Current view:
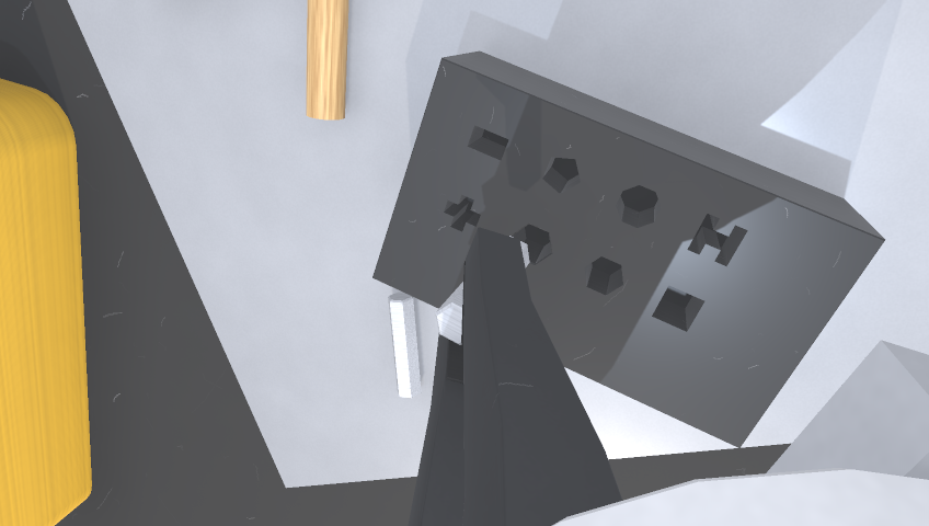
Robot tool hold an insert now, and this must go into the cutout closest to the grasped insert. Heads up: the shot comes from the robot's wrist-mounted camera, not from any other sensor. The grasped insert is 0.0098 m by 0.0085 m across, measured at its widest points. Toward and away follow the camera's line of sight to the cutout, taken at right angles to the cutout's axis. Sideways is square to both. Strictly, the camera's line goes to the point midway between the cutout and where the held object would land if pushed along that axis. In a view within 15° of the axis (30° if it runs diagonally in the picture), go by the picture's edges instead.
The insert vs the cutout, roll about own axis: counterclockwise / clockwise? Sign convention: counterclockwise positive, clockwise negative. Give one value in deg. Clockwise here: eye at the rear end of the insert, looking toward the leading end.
-1

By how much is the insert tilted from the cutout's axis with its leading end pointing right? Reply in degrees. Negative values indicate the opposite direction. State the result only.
3

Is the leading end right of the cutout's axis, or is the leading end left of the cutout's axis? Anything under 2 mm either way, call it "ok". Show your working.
Leading end at (513, 252), cutout at (531, 244)
Gap along the axis ≈ 11.1 mm
Pushed straight in, it lands at (521, 239)
Its miss has a component of 11.2 px left
Scale that way ≈ 3.68 px/mm
Offset = 11.2 / 3.68 = 3.0 mm
Answer: Left

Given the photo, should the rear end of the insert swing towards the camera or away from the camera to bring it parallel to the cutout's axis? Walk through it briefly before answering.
If it were straight, the insert would be seen about 23° from end-on
It's seen about 28° from end-on
Its rear end leans 28 - 23 = 5° away from the camera, so its leading end points towards the camera
Answer: Towards

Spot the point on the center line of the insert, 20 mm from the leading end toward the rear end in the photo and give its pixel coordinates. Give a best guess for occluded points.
(487, 284)

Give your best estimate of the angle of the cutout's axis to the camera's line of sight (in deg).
21

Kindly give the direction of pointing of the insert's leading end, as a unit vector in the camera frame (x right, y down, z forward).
[0.36, -0.38, 0.85]

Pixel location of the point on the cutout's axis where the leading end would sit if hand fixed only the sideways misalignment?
(523, 258)
